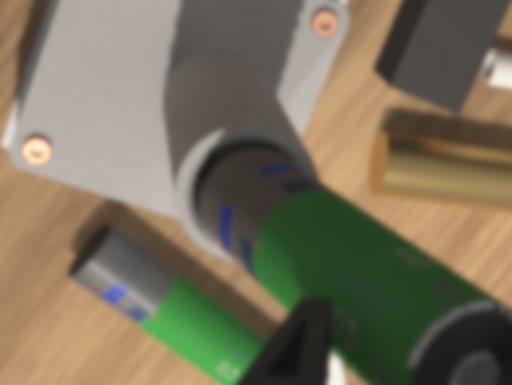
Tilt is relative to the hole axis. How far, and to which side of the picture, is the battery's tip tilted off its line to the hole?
16° to the left

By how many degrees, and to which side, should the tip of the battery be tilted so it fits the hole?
16° to the right

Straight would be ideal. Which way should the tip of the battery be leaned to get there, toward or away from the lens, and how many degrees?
Away from the lens, 5°

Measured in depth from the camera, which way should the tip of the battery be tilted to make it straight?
Away from the camera

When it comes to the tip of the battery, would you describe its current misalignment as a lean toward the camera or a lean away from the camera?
Toward
